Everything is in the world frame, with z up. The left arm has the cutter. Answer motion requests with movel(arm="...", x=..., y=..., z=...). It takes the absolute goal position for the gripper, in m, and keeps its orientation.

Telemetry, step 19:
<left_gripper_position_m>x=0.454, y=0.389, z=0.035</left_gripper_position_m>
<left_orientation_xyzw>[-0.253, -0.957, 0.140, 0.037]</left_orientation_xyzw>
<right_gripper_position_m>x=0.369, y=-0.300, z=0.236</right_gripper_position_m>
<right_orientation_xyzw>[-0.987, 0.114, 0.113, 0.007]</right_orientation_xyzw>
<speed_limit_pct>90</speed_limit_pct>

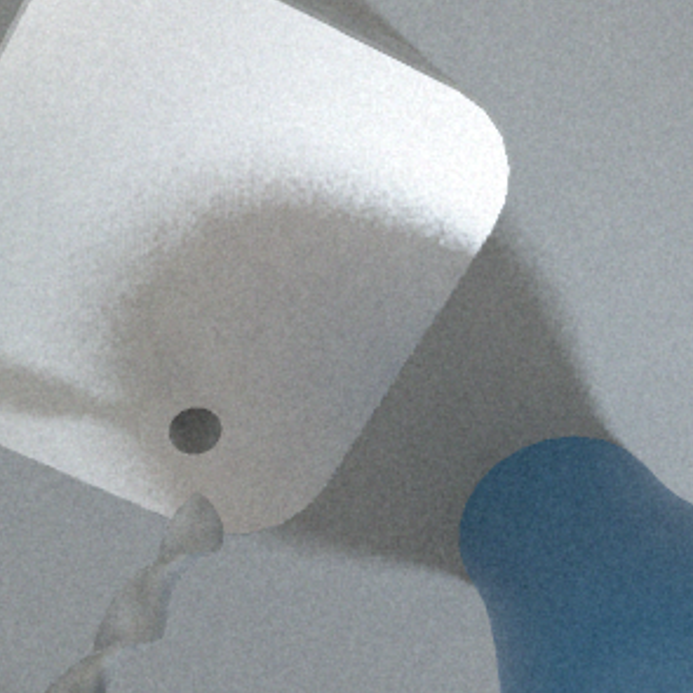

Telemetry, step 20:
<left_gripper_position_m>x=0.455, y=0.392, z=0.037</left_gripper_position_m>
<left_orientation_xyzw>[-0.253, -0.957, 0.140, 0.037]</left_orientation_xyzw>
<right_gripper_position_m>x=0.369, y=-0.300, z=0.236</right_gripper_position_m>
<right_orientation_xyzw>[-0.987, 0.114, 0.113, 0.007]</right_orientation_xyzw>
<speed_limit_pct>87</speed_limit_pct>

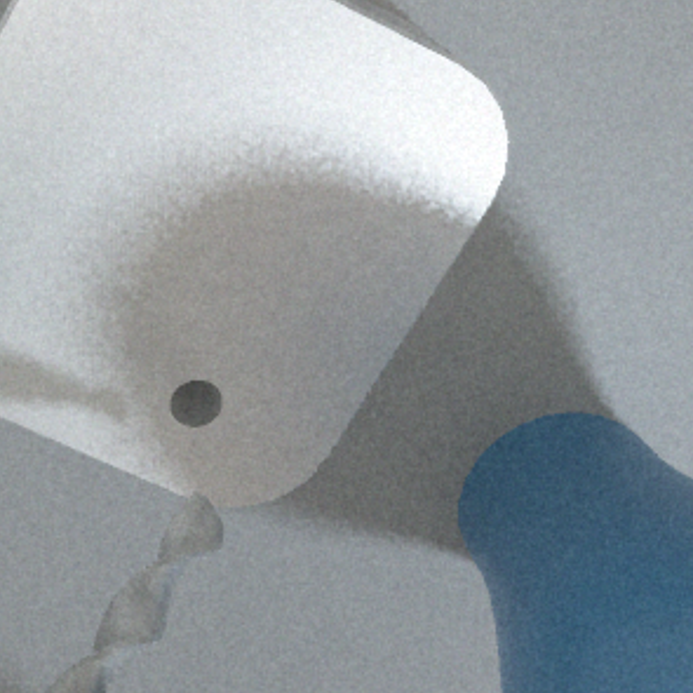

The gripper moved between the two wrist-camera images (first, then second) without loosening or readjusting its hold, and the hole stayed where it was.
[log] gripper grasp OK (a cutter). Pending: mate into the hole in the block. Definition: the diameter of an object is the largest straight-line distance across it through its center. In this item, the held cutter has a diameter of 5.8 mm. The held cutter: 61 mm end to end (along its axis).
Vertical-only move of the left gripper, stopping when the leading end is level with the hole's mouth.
movel(arm="left", x=0.455, y=0.392, z=0.025)
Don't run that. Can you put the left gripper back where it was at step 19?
movel(arm="left", x=0.454, y=0.389, z=0.035)
